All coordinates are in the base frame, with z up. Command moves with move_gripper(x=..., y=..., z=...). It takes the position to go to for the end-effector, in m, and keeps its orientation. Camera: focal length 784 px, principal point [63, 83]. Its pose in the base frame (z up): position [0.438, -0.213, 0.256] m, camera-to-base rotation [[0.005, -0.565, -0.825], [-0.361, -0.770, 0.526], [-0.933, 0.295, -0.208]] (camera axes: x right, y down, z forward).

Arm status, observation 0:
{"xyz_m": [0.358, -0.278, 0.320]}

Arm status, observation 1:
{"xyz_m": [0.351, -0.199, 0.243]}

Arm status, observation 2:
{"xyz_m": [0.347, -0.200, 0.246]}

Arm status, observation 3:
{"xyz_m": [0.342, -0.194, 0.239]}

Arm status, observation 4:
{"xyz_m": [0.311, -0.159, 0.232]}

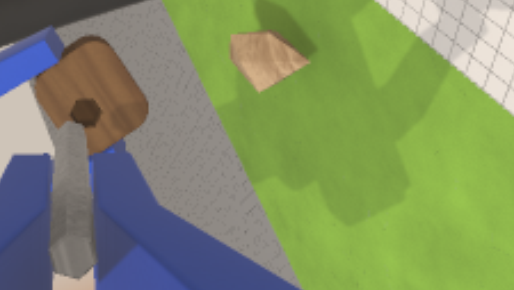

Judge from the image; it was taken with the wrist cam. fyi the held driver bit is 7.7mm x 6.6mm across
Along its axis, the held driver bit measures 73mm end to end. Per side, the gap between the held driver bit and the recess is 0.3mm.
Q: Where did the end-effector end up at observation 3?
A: [0.342, -0.194, 0.239]
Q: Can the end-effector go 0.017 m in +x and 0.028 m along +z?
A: move_gripper(x=0.328, y=-0.159, z=0.260)
